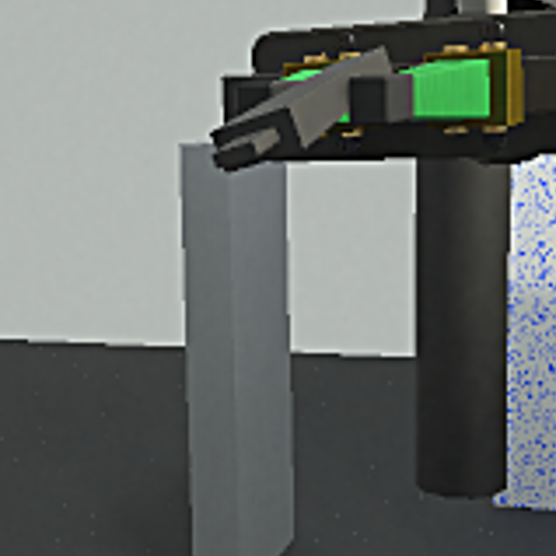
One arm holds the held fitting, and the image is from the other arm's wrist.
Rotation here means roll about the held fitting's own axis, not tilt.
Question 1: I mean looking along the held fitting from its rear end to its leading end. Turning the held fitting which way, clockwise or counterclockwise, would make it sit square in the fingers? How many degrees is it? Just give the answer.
Counterclockwise, 15°
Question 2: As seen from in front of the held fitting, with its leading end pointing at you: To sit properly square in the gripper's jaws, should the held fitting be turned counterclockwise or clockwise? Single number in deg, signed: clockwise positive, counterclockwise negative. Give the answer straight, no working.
15
